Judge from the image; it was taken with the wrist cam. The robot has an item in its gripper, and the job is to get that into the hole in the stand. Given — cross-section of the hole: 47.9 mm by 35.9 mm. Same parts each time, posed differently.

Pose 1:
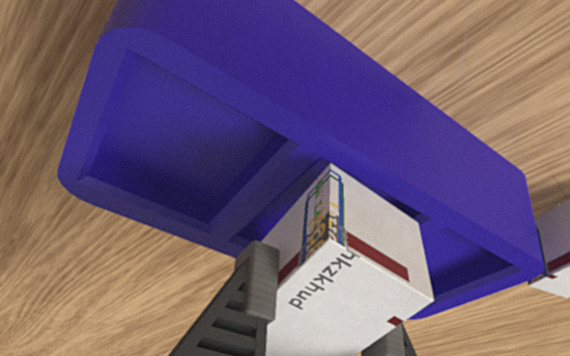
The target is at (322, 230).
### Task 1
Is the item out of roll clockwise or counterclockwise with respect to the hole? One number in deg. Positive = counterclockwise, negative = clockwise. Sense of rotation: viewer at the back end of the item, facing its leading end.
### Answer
0

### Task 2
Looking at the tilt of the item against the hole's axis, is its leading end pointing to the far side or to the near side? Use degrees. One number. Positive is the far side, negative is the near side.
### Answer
+17

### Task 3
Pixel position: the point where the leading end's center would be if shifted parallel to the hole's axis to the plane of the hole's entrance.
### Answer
(328, 212)

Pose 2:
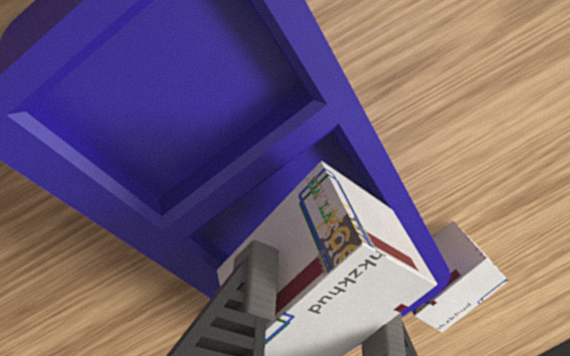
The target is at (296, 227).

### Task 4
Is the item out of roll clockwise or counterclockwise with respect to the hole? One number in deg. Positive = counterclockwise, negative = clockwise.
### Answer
+16

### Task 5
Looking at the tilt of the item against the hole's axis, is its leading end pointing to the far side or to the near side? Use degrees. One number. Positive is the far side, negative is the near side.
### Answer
-3

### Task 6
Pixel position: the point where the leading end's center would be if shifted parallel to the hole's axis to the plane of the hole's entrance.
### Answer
(296, 220)

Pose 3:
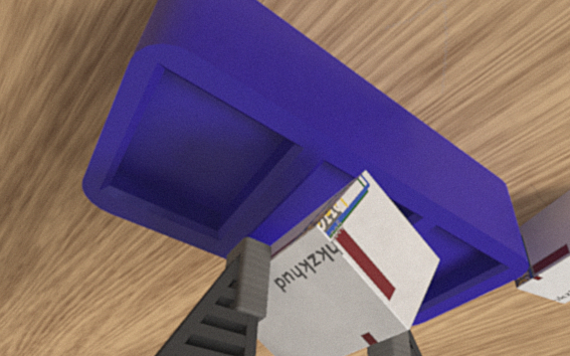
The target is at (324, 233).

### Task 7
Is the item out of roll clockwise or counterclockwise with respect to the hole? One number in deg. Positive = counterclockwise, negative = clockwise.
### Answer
-3

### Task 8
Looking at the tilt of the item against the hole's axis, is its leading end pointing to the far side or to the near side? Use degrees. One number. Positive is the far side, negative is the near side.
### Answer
+19

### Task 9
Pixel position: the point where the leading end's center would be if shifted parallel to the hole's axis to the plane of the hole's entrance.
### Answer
(347, 199)

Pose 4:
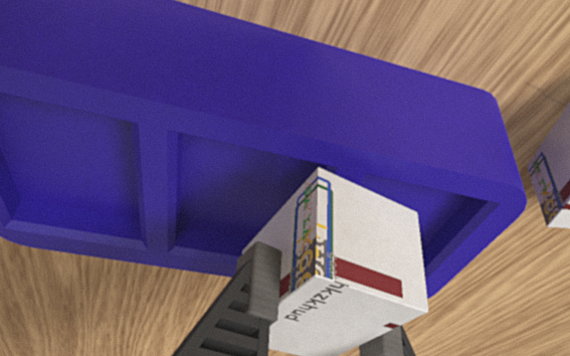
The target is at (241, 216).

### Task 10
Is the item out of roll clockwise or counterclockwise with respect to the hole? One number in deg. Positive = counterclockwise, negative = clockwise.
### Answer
-16

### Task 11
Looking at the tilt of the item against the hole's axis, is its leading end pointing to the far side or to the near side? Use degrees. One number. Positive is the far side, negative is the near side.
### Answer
-2

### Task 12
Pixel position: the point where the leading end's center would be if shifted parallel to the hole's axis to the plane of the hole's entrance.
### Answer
(323, 214)

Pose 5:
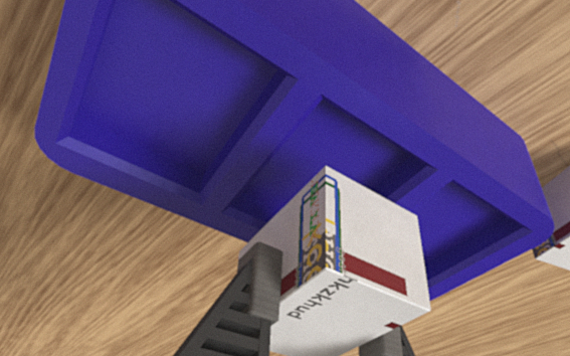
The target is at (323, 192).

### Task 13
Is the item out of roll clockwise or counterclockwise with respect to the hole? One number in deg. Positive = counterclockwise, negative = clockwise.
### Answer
0

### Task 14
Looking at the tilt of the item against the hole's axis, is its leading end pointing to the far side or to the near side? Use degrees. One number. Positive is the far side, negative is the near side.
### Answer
0

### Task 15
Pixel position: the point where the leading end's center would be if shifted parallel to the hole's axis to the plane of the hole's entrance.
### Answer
(323, 192)

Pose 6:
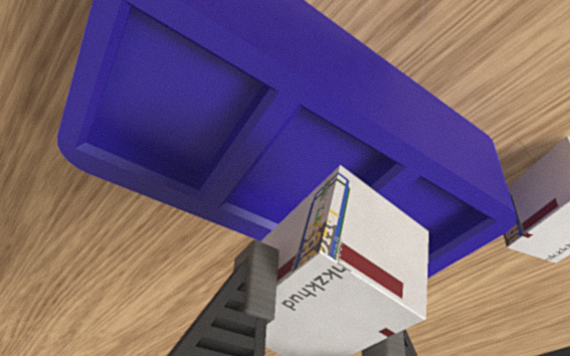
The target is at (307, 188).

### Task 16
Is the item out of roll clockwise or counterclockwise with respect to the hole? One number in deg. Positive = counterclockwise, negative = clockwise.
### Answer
-1

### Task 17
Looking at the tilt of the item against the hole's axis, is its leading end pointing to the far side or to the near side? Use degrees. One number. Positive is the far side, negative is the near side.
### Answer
+7

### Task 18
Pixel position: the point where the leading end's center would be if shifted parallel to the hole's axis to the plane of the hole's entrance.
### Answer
(333, 165)

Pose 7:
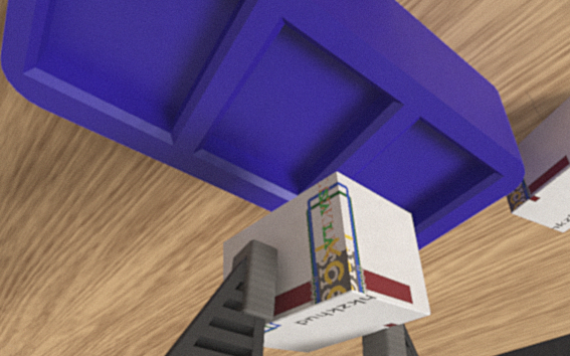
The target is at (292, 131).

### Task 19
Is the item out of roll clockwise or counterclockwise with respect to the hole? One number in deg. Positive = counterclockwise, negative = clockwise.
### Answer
-10

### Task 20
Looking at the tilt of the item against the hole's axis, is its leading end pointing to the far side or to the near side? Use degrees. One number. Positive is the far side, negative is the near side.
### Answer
-10

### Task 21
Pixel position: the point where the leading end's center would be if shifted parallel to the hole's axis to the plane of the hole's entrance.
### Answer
(316, 147)

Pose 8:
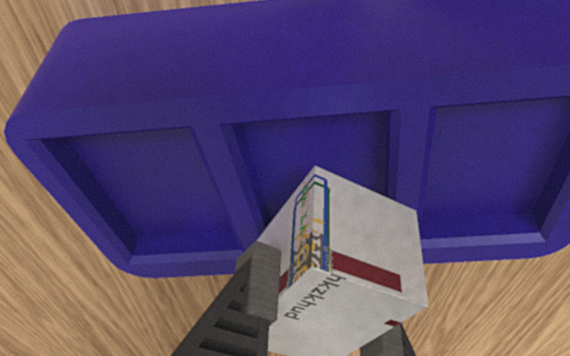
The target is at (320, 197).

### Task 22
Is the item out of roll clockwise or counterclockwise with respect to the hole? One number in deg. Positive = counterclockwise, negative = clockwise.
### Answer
-36

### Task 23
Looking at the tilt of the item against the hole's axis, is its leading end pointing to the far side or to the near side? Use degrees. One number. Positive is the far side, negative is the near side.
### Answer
0

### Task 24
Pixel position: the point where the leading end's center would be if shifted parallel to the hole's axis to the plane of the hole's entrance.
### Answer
(324, 215)
